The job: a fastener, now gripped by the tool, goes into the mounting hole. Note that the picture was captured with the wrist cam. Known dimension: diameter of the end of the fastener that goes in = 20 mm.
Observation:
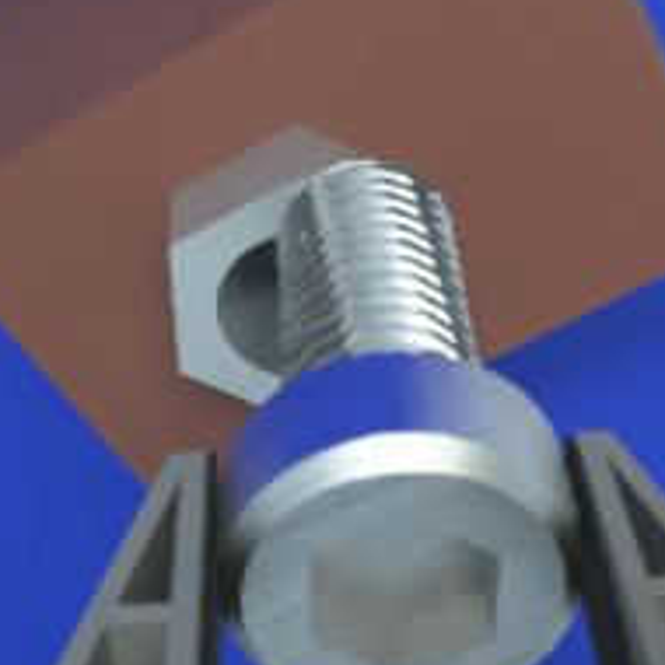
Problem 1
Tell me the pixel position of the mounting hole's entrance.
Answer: (304, 307)

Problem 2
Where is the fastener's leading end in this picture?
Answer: (364, 234)

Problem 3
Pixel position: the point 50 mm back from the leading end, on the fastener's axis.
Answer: (394, 514)

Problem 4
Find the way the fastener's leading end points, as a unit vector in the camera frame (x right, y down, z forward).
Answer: [-0.05, -0.63, 0.77]

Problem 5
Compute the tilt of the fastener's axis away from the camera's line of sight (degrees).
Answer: 29°

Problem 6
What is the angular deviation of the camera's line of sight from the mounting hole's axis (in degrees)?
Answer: 34°

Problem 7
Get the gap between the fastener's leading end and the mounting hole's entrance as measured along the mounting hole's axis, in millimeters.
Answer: 0.6 mm

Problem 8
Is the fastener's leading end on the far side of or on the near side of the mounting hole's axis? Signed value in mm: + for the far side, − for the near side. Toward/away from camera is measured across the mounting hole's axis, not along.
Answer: -9.5

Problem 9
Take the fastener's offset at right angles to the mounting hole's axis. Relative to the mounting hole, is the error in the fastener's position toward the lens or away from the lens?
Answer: Toward the lens

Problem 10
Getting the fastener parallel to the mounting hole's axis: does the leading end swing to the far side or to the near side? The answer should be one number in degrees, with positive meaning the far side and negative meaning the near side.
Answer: -3

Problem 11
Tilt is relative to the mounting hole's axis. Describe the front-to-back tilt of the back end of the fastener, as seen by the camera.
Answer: Leaning toward the camera
